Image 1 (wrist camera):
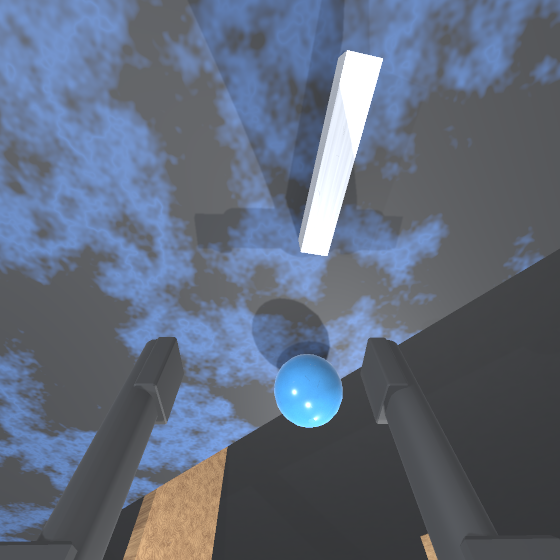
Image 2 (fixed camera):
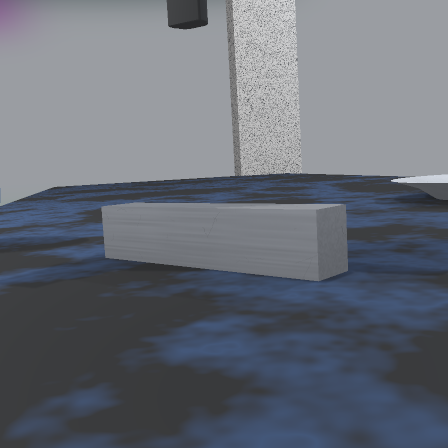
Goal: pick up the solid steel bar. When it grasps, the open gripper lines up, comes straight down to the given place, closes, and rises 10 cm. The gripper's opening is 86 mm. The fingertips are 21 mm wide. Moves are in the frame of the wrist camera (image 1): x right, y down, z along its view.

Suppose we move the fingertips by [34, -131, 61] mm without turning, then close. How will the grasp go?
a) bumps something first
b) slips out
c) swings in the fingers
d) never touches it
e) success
e

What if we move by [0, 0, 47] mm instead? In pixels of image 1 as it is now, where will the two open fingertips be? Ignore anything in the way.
[206, 336] and [342, 336]

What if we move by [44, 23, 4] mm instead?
[274, 401] and [450, 401]
